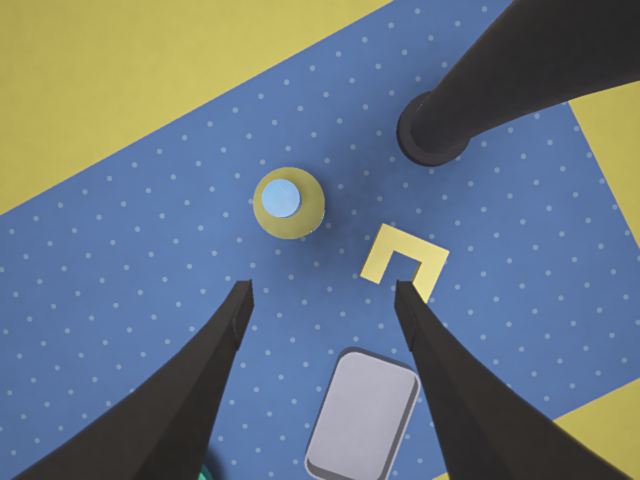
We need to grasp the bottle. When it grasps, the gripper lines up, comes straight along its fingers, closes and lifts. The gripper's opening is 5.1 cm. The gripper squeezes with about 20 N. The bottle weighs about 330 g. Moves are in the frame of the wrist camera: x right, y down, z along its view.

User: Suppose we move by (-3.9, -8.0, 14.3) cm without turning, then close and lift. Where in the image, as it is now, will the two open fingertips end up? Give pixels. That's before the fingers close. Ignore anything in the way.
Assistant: (243, 164) and (305, 164)

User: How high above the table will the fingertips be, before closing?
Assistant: 15.3 cm

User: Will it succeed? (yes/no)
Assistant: no

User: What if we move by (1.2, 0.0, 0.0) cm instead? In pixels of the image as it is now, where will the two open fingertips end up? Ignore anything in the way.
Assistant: (287, 292) and (429, 293)

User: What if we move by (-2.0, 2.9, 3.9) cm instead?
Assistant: (229, 339) and (334, 339)
